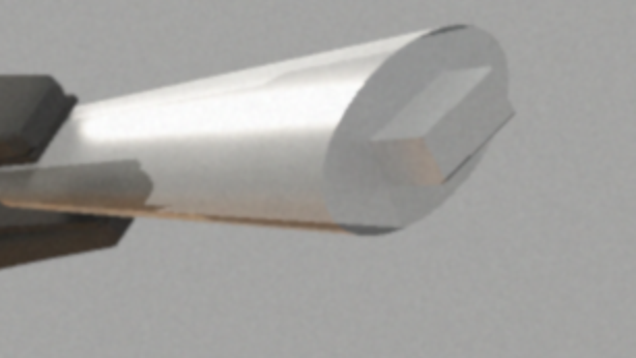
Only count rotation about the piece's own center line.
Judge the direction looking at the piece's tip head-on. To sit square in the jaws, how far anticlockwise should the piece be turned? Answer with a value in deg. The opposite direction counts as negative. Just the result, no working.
+15
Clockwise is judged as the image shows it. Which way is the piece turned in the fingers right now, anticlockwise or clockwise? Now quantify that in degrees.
Clockwise, 15°
